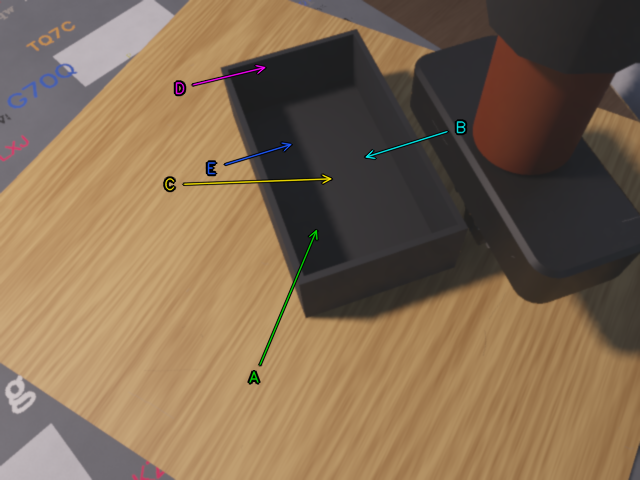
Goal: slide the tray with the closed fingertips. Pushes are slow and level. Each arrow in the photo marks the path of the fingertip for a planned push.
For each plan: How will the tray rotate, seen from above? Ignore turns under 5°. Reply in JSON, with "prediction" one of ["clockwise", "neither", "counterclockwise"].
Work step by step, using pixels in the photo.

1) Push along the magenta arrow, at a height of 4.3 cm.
Center of mass: (333, 169)
Path: (193, 84) to (264, 67)
Looking along the push, its line passes 7.7 cm left of the center of mass.
Pushing on the left turns it clockwise.
Answer: {"prediction": "clockwise"}
